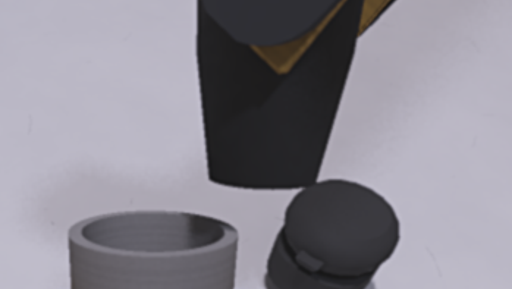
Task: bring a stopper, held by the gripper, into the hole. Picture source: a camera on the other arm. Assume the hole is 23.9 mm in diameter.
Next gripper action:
Move the stopper 17 mm left and 6 mm closer to the camera. Then guide it straight in.

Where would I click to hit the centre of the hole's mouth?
[152, 230]

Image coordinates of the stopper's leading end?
[261, 179]

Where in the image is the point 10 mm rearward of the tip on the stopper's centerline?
[267, 115]

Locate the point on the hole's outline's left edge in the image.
[82, 228]

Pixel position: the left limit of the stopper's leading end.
[208, 178]

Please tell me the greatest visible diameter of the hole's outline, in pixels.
144

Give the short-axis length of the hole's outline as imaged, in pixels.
39

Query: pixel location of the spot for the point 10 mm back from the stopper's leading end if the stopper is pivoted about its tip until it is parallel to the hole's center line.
[267, 115]

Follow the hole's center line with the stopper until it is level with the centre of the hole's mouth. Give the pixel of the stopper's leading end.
[257, 225]

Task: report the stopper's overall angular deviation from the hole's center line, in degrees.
0
